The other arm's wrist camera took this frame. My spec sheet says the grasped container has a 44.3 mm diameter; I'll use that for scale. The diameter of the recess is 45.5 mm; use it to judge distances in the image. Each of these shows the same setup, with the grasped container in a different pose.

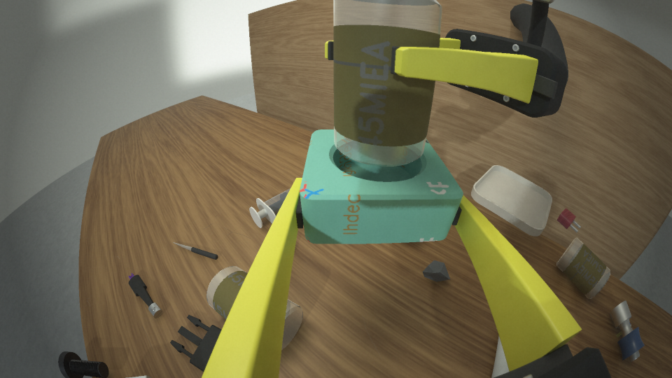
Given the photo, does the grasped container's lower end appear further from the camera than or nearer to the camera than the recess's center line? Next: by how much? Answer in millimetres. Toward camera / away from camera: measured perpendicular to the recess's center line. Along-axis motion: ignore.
0 mm

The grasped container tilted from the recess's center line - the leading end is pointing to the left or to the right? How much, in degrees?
0 degrees

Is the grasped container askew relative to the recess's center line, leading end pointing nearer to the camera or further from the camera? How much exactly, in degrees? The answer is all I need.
0 degrees
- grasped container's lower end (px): [378, 145]

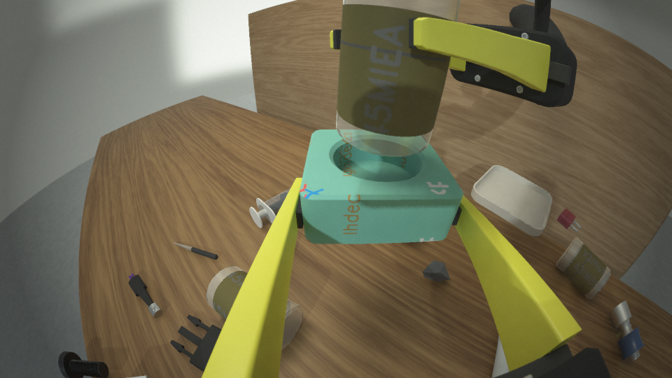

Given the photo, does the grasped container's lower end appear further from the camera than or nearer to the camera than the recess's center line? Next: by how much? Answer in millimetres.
nearer, 2 mm

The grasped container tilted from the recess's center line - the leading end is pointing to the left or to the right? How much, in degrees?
left, 4 degrees

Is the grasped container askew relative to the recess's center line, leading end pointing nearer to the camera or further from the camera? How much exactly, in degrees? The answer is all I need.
further, 4 degrees
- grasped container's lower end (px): [382, 133]

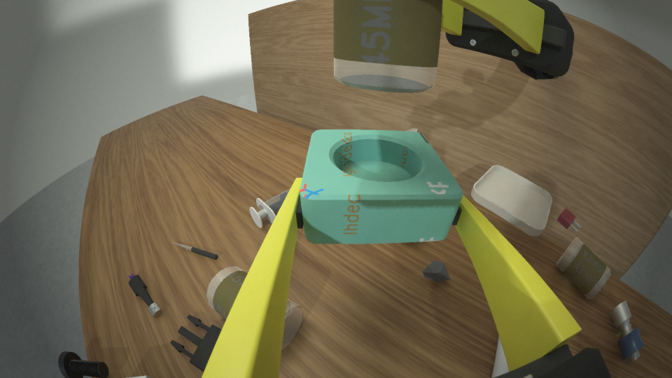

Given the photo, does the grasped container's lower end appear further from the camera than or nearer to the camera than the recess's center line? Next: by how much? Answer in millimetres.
0 mm

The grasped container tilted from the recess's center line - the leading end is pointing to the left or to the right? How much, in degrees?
0 degrees

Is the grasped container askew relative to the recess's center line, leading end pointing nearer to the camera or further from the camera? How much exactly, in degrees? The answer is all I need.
0 degrees
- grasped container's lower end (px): [384, 82]

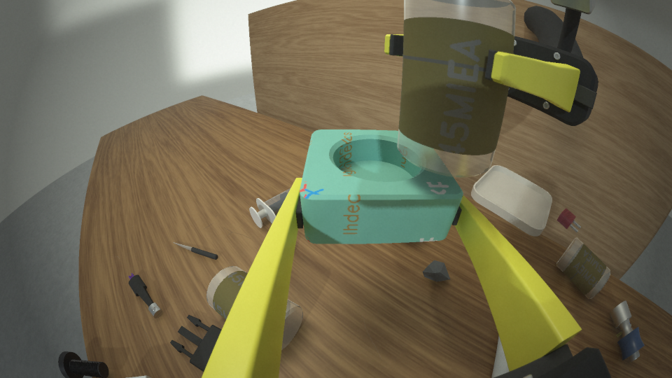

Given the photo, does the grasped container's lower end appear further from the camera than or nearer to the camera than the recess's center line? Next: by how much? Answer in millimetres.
nearer, 6 mm

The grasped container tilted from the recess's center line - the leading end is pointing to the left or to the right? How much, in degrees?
right, 2 degrees

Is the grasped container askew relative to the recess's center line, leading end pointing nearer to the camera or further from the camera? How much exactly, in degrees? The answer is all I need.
nearer, 2 degrees
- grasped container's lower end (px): [444, 154]

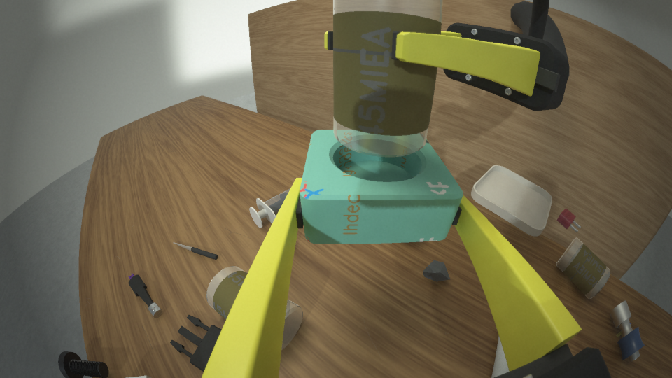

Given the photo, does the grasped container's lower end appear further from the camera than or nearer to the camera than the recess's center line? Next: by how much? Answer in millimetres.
nearer, 1 mm

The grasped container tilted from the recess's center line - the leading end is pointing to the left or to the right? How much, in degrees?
0 degrees

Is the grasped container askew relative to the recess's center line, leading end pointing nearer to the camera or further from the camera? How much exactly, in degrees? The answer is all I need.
0 degrees
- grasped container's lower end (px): [379, 137]

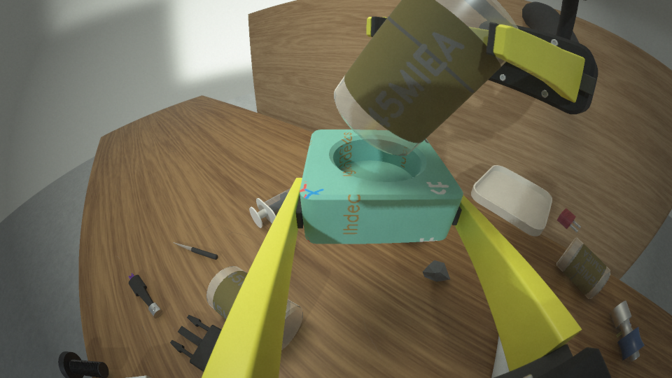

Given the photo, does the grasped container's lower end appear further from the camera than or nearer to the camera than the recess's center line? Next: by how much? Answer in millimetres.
nearer, 3 mm

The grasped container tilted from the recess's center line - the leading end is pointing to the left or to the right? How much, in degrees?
left, 33 degrees

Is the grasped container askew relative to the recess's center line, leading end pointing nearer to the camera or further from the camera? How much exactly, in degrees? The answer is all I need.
further, 10 degrees
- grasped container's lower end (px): [373, 120]

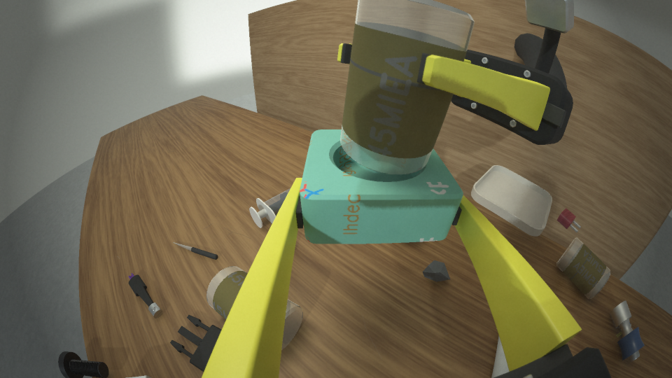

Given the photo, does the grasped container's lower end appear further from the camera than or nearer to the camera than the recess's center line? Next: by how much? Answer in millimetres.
nearer, 1 mm

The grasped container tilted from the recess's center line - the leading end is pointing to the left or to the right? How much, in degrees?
left, 7 degrees

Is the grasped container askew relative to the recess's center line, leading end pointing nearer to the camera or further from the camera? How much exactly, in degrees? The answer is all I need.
further, 7 degrees
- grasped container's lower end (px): [384, 147]
